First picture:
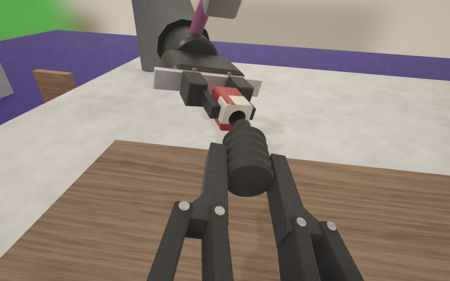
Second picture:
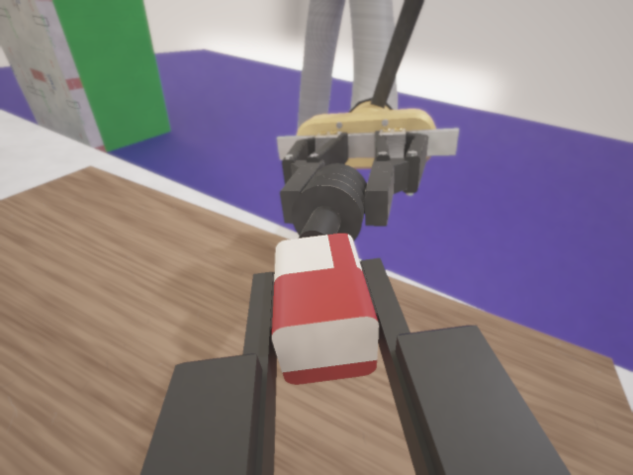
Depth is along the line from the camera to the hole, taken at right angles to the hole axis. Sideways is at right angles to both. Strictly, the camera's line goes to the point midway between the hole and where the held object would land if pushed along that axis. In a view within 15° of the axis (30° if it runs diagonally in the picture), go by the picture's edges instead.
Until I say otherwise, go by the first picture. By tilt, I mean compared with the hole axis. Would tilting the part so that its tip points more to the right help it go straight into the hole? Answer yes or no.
no
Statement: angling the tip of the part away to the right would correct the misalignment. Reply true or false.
false
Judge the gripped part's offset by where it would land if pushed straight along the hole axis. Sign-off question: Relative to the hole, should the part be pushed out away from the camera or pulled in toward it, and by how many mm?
Out away from the camera, 1 mm
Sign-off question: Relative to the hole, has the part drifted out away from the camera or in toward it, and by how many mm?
In toward the camera, 1 mm
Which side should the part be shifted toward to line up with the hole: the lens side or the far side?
the far side
